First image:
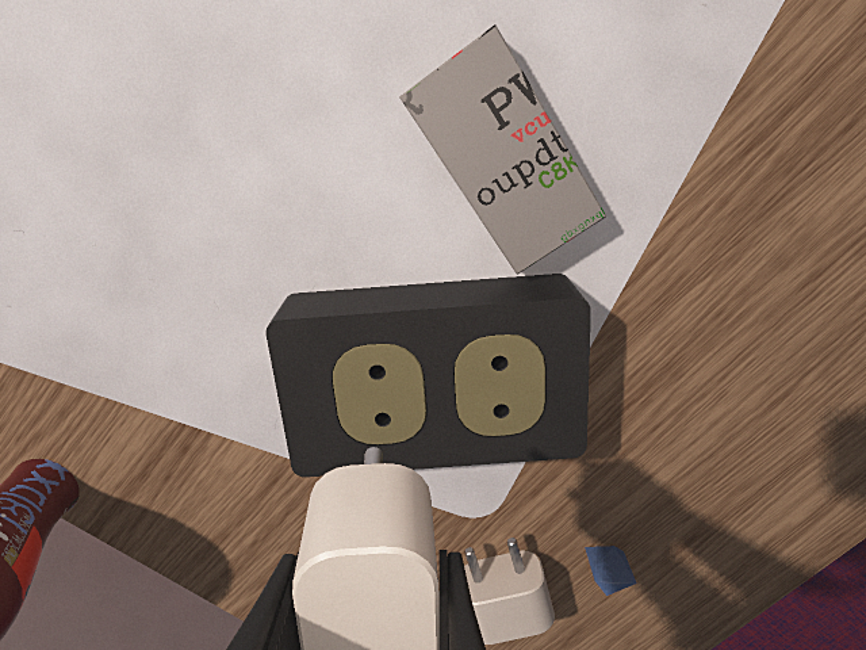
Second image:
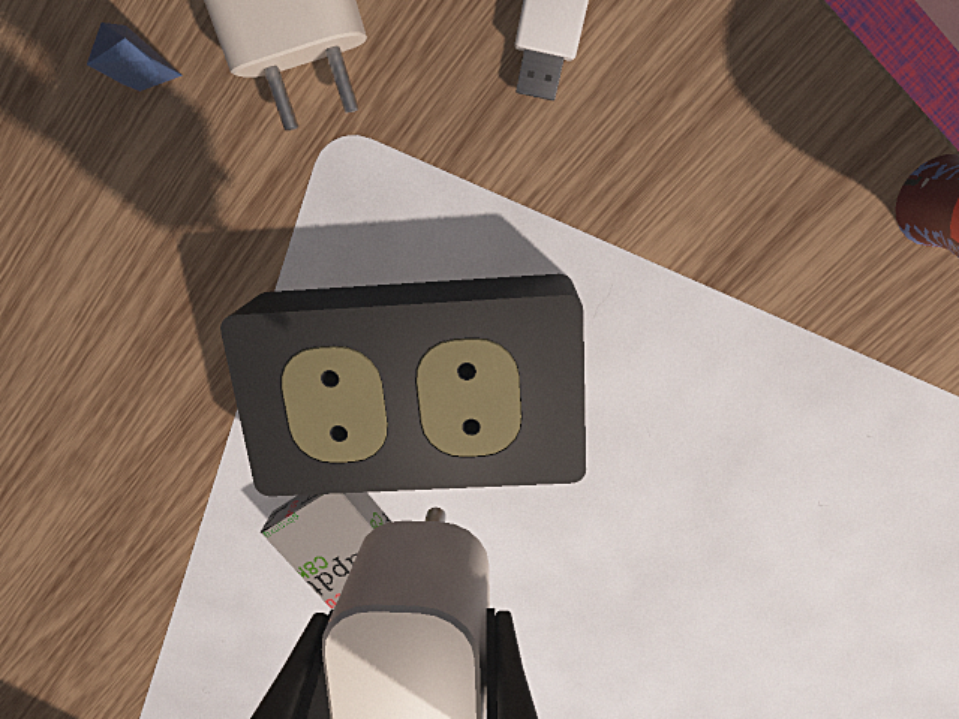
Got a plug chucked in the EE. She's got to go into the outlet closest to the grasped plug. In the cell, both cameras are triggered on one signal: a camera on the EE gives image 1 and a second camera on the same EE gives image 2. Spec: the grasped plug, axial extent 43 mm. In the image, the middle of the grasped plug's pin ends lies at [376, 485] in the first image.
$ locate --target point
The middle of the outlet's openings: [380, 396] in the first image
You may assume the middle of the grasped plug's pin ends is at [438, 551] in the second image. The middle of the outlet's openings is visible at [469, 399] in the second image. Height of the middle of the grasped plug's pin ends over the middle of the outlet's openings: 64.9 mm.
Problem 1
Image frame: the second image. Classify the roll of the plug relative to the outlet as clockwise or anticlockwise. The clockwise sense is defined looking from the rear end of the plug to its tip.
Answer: Clockwise
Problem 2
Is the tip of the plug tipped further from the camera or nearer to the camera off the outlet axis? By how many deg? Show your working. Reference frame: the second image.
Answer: Tip at [438, 551]
30 mm back along its center line: [416, 647]
If it were straight, that would be at [422, 650]
The difference has a component of 1.7 px nearer to the camera
At about 4.27 px/mm, that's 1.7 / 4.27 = 0.4 mm
Its rear end leans asin(0.4 / 30) = 1° that way, so its tip points further from the camera
Answer: Further, 1°
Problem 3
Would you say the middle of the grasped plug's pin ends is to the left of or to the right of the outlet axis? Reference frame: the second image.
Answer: Left
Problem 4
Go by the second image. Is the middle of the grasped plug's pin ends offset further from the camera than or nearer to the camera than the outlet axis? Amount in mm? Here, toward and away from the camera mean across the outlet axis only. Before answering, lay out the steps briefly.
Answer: The second image: tip at [438, 551], outlet at [469, 399]
The first image: tip at [376, 485], outlet at [380, 396]
Let g be the gap along the axis, d the offset away from the second image's camera, and s the offset to the right in the second image
s ≈ -2.2 mm
In the second image it looks 34.8 mm out along the axis: 0.4 g + 0.92 d + 0.01 s = 34.8
In the first image it looks 21.9 mm out along the axis: 0.47 g - 0.88 d + 0.01 s = 21.9
Solving: g = 64.8 mm, d = 9.7 mm
Answer: Further, 9.7 mm
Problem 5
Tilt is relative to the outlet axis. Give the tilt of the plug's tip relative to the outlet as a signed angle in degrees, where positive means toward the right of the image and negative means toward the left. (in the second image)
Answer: +2°
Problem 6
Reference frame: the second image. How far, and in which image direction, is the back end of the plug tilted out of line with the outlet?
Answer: 2° to the left
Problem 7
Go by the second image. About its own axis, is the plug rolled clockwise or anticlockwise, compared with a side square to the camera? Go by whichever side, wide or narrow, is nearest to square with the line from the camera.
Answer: Anticlockwise
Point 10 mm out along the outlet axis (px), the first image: [378, 410]
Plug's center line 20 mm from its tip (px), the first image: [373, 543]
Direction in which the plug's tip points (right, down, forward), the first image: [-0.06, -0.39, 0.92]
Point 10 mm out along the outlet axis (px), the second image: [467, 412]
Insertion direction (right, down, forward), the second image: [0.04, -0.35, 0.94]
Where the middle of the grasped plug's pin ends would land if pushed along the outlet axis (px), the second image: [458, 427]
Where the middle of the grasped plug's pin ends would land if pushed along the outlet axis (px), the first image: [389, 372]
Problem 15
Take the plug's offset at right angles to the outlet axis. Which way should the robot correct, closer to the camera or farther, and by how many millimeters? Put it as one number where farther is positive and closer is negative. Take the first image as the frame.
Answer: +9.9 mm
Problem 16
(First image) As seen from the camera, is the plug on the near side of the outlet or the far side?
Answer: near
